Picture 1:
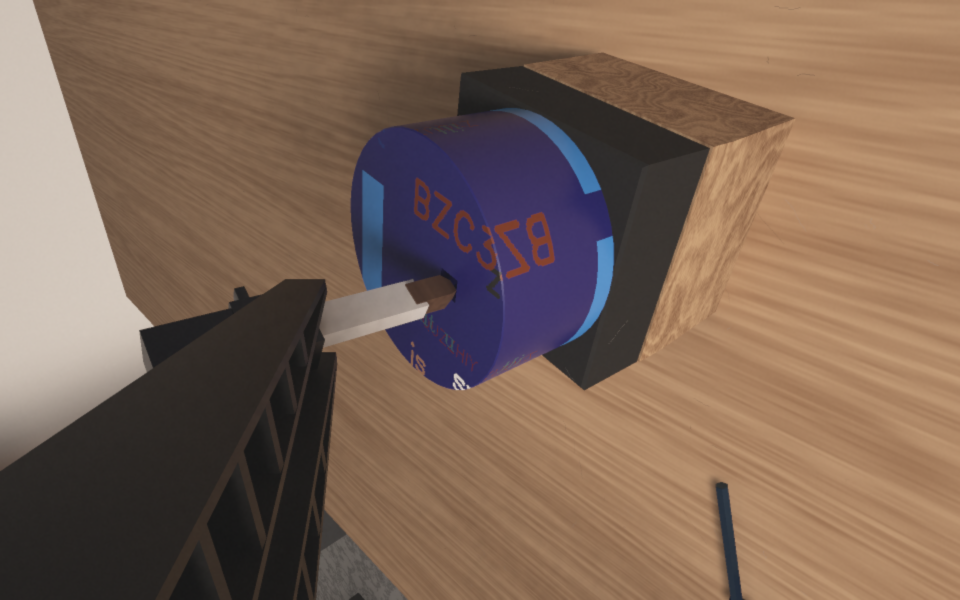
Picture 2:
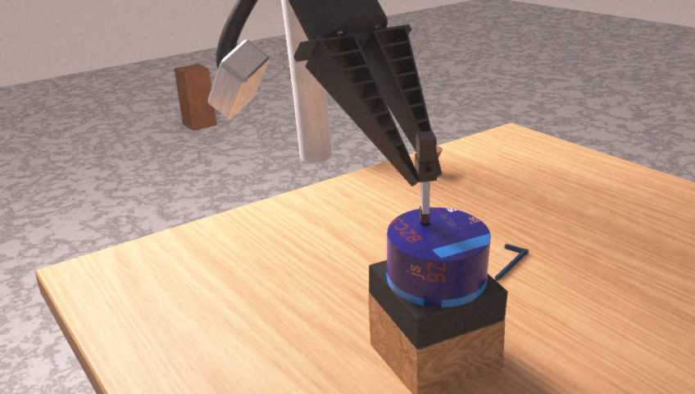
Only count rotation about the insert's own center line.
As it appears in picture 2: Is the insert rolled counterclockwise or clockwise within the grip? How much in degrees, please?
Clockwise, 27°

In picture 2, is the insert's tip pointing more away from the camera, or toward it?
Away

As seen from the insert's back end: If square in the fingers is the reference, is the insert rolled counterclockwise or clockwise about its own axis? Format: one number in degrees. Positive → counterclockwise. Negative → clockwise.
-27

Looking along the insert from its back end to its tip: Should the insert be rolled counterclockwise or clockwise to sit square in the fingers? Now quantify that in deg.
Counterclockwise, 27°

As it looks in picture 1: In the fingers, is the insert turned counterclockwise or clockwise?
Clockwise
